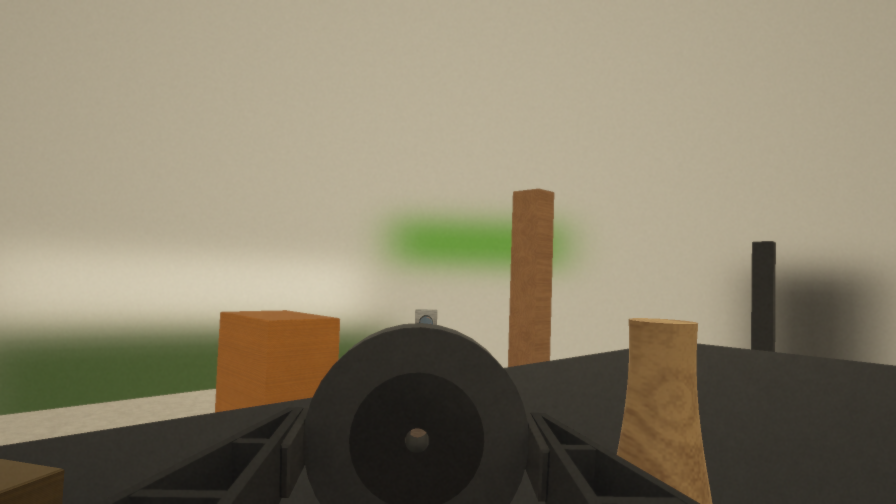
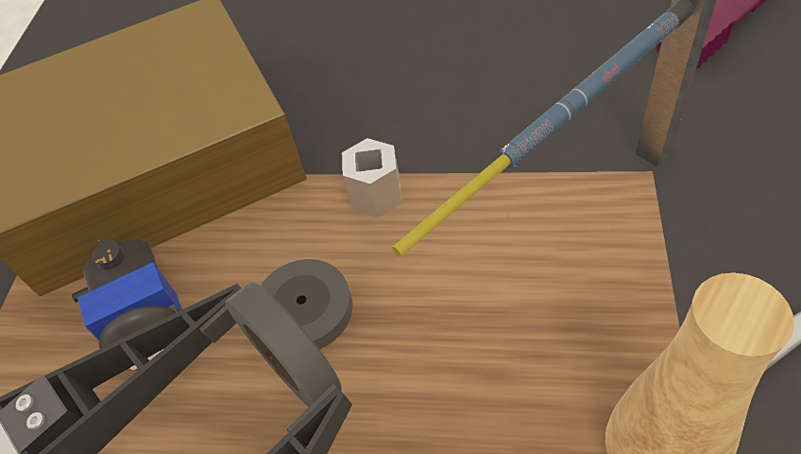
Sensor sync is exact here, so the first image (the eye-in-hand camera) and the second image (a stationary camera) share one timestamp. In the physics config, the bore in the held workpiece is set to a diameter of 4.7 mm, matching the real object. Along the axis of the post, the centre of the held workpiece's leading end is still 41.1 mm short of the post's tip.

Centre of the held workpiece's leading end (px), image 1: x=417, y=426
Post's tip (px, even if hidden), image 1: x=428, y=370
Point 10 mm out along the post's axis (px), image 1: x=429, y=377
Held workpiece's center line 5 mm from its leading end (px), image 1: x=417, y=433
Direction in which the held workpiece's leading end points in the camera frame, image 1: [-0.05, 0.04, 1.00]
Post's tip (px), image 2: x=396, y=251
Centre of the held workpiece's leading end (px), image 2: x=296, y=336
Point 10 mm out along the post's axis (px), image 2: x=373, y=271
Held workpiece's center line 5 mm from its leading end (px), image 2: x=283, y=346
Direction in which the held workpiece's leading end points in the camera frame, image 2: [0.72, -0.60, 0.34]
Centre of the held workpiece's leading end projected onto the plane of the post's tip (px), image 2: x=392, y=254
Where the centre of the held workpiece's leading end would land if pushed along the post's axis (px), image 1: x=419, y=385
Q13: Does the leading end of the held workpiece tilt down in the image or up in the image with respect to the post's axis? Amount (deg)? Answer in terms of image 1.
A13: 0°
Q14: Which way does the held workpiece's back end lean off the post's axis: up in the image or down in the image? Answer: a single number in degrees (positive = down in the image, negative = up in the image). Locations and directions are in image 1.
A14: 0
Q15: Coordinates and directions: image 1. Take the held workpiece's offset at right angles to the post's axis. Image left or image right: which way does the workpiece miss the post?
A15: Image left
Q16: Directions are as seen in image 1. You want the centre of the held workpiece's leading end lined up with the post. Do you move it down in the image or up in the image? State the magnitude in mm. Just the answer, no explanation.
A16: 4.4 mm up
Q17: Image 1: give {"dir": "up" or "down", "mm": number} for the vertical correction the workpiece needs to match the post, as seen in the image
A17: {"dir": "up", "mm": 4.4}
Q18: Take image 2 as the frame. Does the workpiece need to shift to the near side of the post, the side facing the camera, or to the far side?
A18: near
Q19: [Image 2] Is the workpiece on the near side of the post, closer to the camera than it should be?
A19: No
